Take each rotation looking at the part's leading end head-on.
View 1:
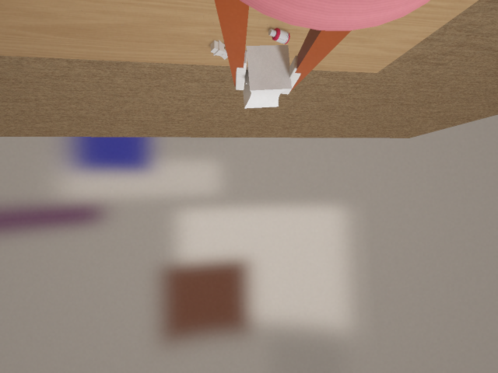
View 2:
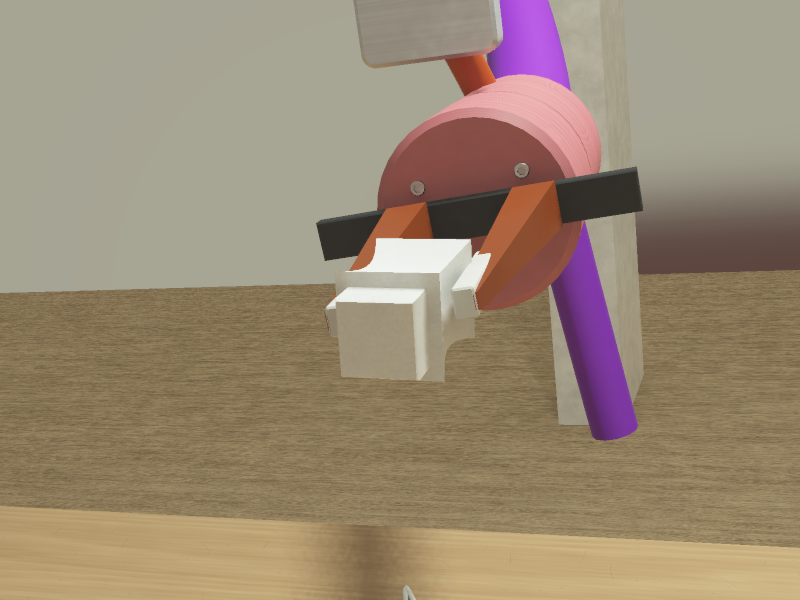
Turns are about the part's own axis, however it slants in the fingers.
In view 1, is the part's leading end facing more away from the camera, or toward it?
away
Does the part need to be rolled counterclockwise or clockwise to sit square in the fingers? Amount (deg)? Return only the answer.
counterclockwise, 9°
